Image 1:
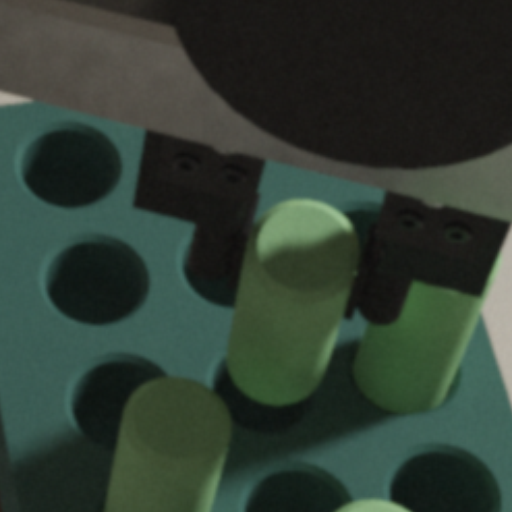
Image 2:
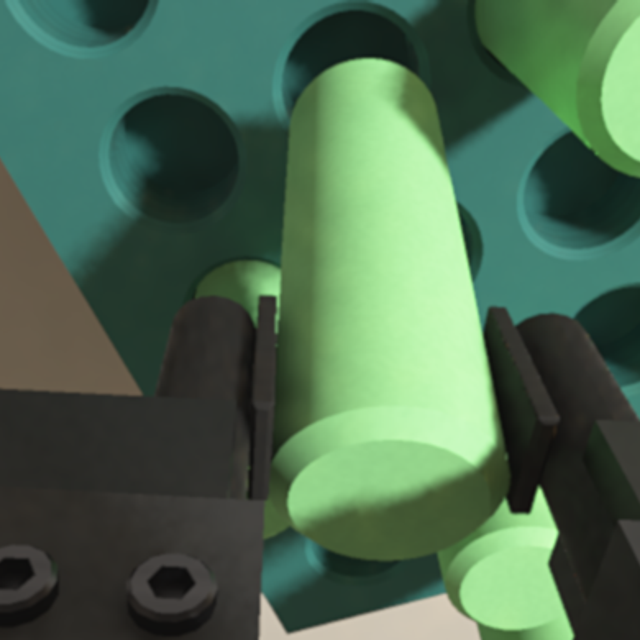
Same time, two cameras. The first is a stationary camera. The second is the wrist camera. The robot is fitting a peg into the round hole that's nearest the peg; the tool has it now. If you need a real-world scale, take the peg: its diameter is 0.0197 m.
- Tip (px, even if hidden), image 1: (275, 360)
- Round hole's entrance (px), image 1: (263, 384)
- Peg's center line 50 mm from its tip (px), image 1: (297, 274)
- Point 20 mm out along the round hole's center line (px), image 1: (277, 335)
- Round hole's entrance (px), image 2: (351, 87)
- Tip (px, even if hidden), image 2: (362, 125)
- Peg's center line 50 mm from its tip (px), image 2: (379, 388)
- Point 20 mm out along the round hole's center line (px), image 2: (361, 124)
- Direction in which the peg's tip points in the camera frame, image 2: [0.06, -0.72, 0.70]
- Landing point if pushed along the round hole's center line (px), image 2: (355, 100)
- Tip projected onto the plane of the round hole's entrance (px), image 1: (265, 393)

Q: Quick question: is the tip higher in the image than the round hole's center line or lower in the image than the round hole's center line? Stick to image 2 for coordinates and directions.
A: Lower

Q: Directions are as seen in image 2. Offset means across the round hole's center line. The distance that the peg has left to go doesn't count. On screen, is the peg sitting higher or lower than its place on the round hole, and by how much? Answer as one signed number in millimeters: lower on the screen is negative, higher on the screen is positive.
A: -1.9 mm

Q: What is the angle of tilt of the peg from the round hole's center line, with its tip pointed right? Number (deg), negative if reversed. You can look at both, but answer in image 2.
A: 1

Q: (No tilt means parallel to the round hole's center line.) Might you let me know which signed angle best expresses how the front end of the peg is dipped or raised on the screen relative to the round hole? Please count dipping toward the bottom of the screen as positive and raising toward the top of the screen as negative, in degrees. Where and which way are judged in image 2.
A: -12°

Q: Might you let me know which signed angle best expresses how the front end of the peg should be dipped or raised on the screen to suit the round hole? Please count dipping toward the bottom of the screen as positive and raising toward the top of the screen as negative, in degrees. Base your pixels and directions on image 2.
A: +12°
